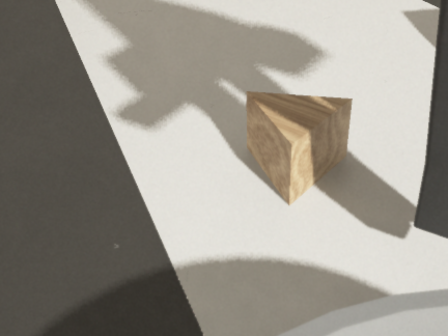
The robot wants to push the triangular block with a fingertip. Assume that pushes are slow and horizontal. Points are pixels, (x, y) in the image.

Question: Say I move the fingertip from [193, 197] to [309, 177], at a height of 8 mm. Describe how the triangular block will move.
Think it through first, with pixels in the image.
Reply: In the image, it goes mostly right.
The center of mass is at [295, 140]. Projected to the push's height, it's at [294, 150].
The push's line passes below the center of mass.
Pushing right, below the center of mass, turns it counterclockwise.
Answer: It slides, and turns counterclockwise by about 50° (seen from above).
